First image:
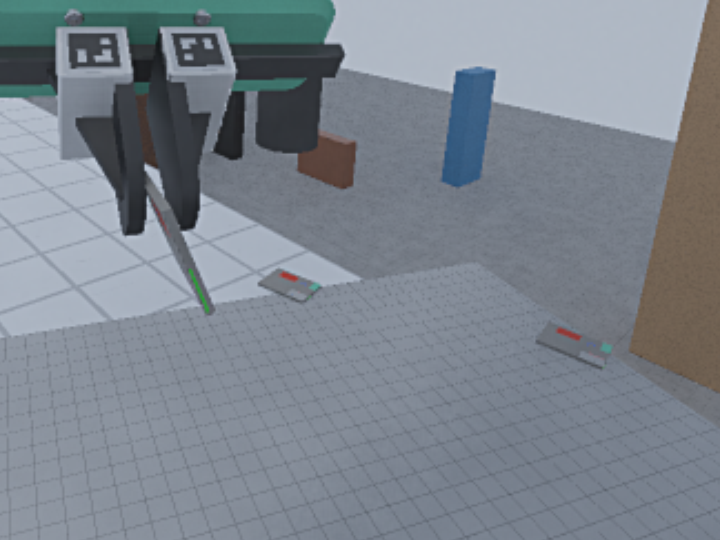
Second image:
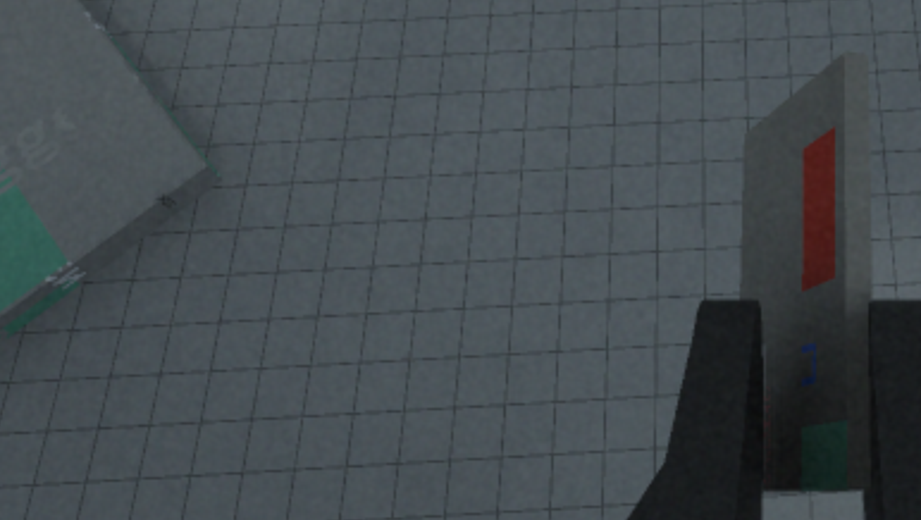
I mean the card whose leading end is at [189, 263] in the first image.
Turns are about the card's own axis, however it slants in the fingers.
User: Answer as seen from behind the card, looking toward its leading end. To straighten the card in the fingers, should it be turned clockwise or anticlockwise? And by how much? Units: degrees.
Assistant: anticlockwise, 22 degrees
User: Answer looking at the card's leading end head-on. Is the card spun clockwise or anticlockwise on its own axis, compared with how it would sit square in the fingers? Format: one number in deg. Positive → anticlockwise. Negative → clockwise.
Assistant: 22
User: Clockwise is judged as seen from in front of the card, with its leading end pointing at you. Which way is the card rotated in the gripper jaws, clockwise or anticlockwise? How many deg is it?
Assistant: anticlockwise, 22 degrees
